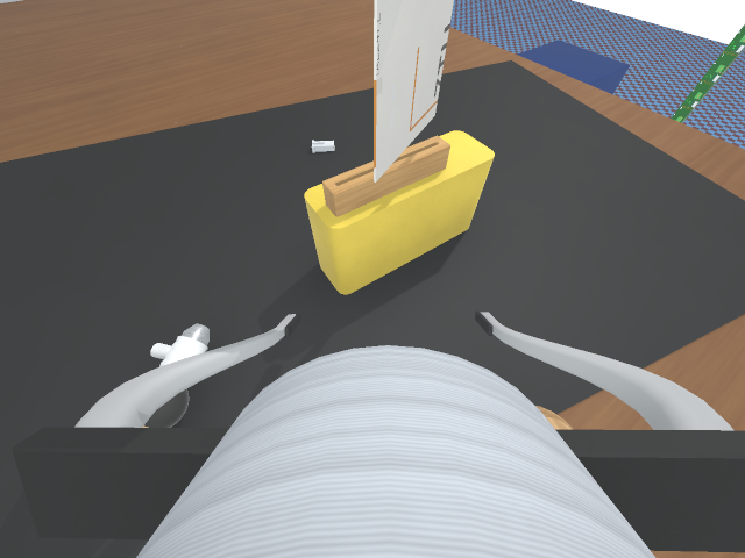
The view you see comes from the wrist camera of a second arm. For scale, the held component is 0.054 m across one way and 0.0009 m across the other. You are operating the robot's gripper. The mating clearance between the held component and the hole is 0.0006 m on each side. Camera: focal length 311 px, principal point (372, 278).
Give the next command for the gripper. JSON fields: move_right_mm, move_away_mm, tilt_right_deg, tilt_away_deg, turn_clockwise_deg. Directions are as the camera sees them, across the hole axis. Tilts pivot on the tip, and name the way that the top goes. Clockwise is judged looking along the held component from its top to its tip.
{"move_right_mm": -6.8, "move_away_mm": 4.7, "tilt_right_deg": 0, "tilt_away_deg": 0, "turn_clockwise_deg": 27}
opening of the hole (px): (390, 162)
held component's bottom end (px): (407, 145)
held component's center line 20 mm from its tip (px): (412, 93)
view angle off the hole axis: 56°
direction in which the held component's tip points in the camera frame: [0.00, 0.57, 0.82]
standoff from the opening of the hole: 11.2 mm
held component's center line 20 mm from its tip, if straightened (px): (412, 93)
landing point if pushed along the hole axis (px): (405, 169)
